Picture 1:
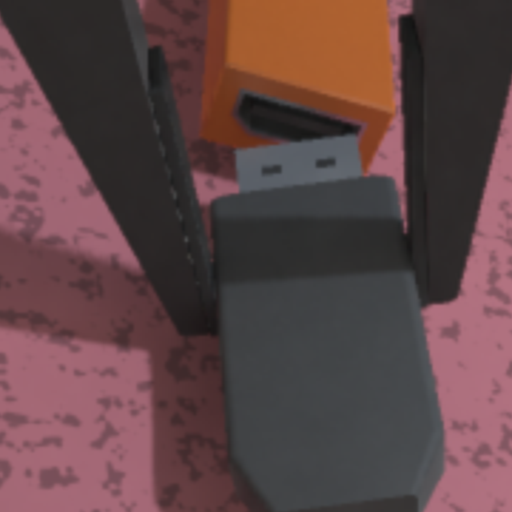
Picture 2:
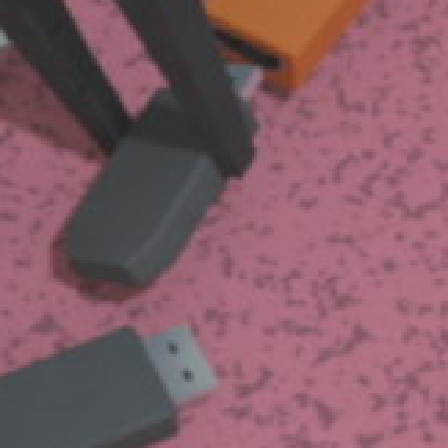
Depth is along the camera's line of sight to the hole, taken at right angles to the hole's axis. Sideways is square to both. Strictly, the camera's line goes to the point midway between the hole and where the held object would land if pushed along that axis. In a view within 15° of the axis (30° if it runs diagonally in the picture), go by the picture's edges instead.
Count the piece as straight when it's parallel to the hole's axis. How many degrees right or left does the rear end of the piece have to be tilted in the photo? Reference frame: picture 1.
5° left.

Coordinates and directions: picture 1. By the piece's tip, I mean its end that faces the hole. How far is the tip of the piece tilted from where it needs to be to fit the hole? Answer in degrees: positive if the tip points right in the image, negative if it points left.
-5°

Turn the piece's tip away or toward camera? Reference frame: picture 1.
away

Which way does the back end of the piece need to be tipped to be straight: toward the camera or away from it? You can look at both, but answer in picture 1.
The back end needs to be tipped toward the camera.

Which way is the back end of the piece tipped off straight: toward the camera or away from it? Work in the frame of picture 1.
The back end is tipped away from the camera.

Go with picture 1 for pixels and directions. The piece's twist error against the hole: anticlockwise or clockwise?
The twist error is anticlockwise.

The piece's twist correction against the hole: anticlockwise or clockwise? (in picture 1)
The twist correction is clockwise.

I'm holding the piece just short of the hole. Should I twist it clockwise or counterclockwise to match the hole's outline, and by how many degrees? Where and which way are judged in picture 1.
Clockwise, 24 degrees.
